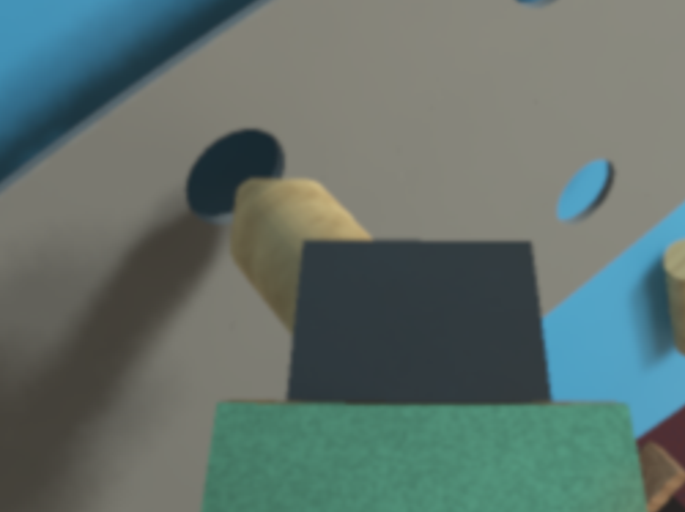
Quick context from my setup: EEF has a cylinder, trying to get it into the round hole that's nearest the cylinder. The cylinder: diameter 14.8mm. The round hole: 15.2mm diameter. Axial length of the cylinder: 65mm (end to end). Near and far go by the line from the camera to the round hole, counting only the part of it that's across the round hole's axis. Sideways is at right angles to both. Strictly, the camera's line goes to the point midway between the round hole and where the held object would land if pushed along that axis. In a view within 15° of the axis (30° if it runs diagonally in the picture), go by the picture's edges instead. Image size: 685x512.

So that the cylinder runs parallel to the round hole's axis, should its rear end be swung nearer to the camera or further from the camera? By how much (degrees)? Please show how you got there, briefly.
If it were straight, the cylinder would be seen about 45° from end-on
It's seen about 45° from end-on
Its rear end leans 45 - 45 = 0°
Answer: 0 degrees
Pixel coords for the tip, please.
(249, 191)
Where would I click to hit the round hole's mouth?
(236, 177)
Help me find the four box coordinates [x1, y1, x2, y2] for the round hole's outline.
[185, 128, 285, 223]
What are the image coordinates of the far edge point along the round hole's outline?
(261, 206)
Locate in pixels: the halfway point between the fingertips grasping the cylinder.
(414, 349)
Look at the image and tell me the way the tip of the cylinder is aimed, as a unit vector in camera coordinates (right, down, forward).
[-0.57, -0.59, 0.58]
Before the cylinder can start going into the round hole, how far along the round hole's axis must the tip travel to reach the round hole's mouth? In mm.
3.6 mm
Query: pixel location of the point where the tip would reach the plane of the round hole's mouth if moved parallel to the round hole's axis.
(237, 177)
